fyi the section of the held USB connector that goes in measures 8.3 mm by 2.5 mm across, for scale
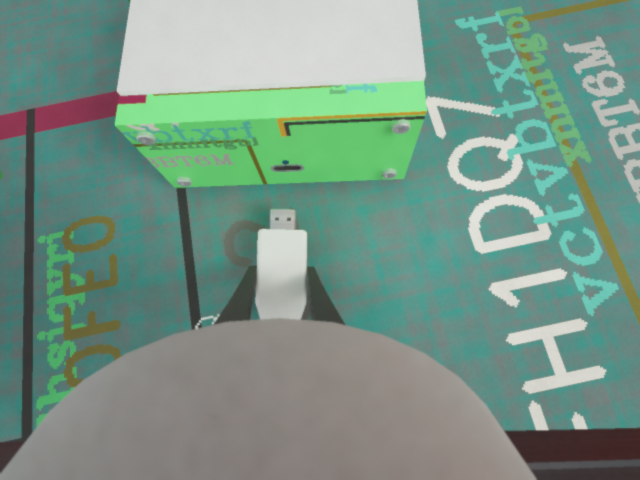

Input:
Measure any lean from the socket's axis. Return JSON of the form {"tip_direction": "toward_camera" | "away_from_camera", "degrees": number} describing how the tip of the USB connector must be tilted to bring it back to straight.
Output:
{"tip_direction": "away_from_camera", "degrees": 6}

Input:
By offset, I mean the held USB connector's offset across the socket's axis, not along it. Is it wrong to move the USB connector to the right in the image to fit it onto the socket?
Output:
No

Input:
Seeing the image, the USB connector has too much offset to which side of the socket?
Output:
The left

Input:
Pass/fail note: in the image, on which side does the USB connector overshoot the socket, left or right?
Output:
Left

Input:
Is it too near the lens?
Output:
No

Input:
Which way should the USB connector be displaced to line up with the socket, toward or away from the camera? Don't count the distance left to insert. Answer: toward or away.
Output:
toward

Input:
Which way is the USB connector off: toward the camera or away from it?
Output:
Away from the camera, 5.4 mm.
